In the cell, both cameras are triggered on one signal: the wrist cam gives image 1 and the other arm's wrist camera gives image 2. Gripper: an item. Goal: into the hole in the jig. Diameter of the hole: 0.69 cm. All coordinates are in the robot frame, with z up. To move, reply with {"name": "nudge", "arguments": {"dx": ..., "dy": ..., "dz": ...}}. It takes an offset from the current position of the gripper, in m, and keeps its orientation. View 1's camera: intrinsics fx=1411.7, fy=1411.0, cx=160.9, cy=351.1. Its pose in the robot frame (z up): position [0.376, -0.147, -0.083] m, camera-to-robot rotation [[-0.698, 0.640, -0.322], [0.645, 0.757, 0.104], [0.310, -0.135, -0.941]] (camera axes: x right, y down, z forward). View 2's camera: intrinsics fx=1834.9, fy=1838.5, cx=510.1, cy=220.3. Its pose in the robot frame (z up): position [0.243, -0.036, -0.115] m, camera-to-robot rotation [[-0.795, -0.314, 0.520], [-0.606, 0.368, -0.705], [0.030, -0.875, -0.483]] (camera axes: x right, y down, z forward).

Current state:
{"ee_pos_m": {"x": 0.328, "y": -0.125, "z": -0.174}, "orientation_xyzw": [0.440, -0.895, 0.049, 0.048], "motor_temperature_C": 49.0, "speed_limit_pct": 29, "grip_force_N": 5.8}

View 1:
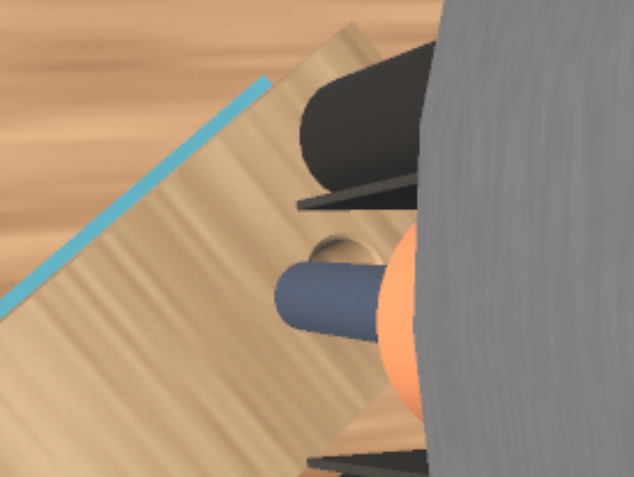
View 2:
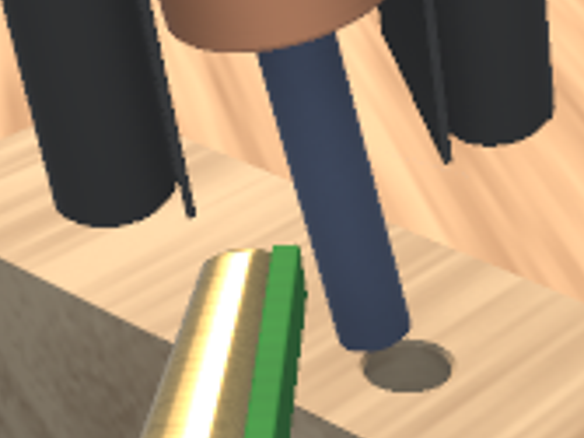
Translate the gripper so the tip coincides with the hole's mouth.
{"name": "nudge", "arguments": {"dx": -0.005, "dy": 0.001, "dz": -0.001}}
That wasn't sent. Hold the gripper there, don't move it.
{"name": "nudge", "arguments": {"dx": 0.000, "dy": 0.000, "dz": 0.000}}
